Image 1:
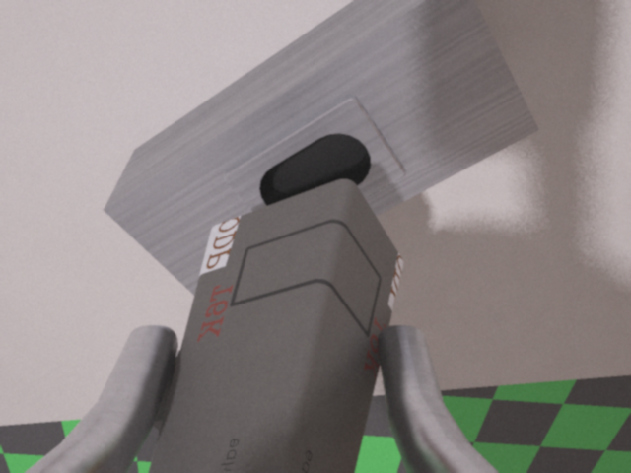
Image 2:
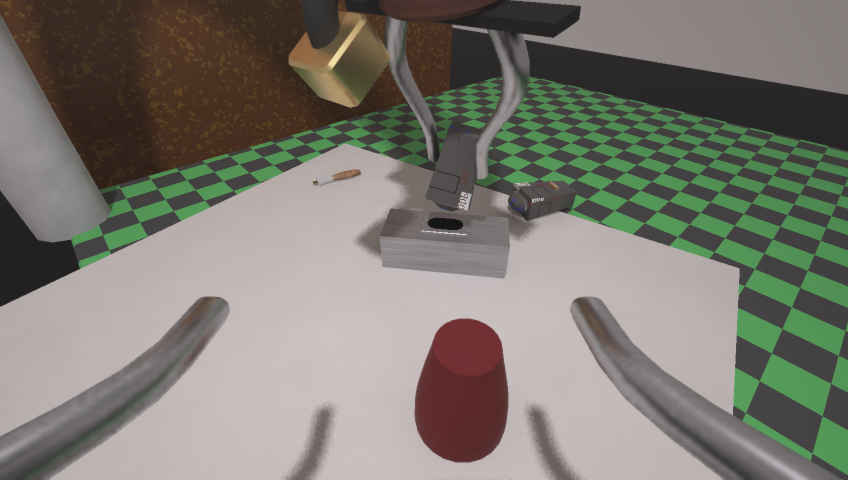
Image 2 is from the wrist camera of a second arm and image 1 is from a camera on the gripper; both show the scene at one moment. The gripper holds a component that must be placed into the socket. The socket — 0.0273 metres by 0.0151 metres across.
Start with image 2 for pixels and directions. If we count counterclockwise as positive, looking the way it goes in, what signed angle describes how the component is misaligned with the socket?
-4°
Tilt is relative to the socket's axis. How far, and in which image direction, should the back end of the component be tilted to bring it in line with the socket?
10° to the left
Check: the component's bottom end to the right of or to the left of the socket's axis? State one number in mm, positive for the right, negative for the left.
0.4
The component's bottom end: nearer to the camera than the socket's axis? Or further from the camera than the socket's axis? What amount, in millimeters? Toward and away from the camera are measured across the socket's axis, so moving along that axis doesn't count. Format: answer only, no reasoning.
0.6 mm further
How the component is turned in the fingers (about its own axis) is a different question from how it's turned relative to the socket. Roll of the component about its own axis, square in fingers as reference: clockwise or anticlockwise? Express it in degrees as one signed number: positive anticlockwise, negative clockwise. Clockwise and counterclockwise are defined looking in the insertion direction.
30
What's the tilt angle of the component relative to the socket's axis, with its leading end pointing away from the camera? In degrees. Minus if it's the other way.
1
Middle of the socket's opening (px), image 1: [314, 177]
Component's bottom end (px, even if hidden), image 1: [314, 215]
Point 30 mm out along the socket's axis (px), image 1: [313, 260]
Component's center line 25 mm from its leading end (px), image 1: [292, 306]
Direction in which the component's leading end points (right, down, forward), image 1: [0.16, -0.66, 0.73]
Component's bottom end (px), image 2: [446, 207]
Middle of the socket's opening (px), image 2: [445, 223]
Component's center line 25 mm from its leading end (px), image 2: [454, 178]
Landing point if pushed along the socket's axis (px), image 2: [445, 223]
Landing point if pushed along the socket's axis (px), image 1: [314, 179]
